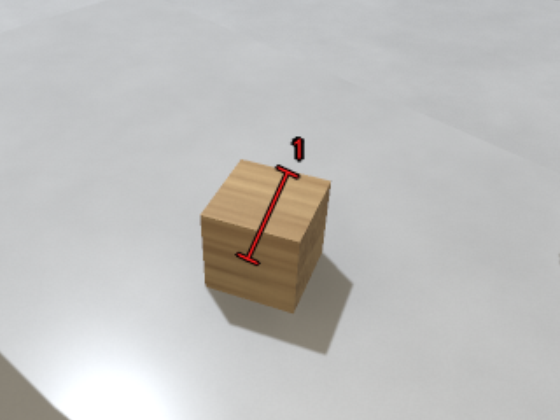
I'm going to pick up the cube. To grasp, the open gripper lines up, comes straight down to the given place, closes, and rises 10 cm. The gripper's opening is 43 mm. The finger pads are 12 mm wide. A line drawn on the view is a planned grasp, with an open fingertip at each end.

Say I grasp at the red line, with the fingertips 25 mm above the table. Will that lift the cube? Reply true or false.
true
